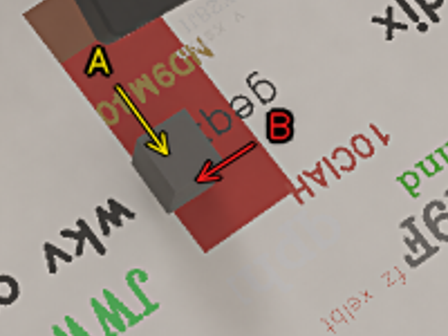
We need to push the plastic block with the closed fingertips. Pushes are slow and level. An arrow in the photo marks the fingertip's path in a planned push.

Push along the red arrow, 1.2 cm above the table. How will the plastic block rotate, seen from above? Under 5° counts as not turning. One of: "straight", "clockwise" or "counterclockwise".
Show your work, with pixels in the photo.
The push goes from (252, 144) to (198, 180).
In the photo, it goes mostly left.
The center of mass is at (176, 162). Projected to the push's height, it's at (174, 166).
The push's line passes below the center of mass.
Pushing left, below the center of mass, turns it clockwise.
Answer: clockwise
